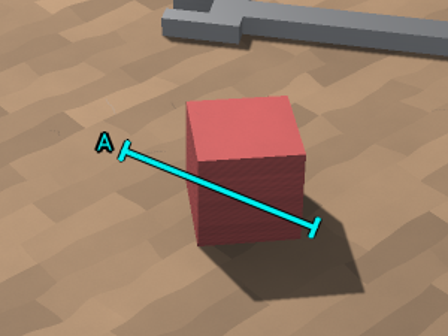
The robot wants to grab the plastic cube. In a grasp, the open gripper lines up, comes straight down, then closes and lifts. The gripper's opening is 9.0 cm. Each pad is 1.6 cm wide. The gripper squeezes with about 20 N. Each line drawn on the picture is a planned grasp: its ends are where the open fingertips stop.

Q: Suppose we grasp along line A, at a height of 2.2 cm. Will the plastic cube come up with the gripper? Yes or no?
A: No
